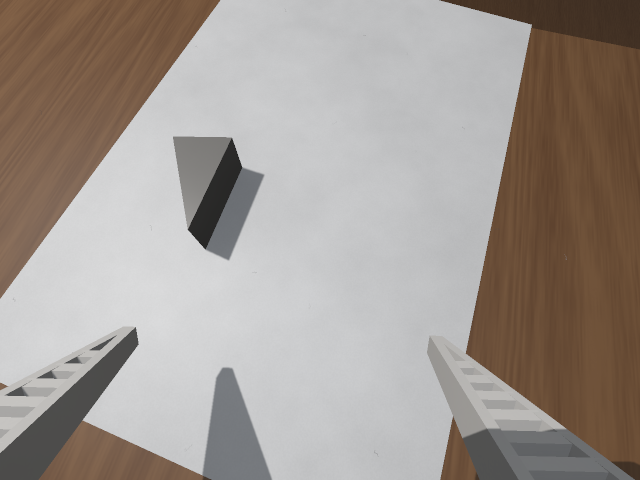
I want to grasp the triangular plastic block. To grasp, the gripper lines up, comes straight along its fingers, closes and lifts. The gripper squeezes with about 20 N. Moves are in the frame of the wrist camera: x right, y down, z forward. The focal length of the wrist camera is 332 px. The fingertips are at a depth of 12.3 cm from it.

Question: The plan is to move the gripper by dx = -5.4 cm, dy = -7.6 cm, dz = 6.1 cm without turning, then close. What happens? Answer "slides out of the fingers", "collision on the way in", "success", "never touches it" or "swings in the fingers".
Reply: success
